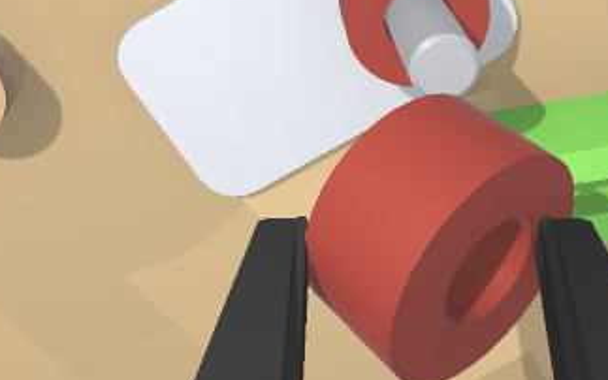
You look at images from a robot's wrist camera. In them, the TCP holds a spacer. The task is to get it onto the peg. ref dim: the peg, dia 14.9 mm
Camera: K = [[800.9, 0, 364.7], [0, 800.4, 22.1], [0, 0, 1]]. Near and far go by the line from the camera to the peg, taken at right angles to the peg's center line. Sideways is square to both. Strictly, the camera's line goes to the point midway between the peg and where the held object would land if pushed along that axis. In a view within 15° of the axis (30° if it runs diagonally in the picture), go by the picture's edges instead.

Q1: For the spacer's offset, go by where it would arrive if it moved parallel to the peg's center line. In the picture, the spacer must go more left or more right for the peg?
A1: More right
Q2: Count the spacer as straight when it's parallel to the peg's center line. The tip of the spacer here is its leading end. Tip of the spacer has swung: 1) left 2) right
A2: 1
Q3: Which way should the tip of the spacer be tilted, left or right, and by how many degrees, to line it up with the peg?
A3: Right, 27 degrees
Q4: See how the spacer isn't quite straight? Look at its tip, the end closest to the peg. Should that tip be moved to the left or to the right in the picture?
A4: Right
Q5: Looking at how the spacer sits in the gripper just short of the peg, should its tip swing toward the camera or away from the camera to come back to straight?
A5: Its tip should swing 22° away from the camera.
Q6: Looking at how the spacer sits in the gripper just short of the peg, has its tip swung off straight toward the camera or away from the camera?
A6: Its tip has swung 22° toward the camera.
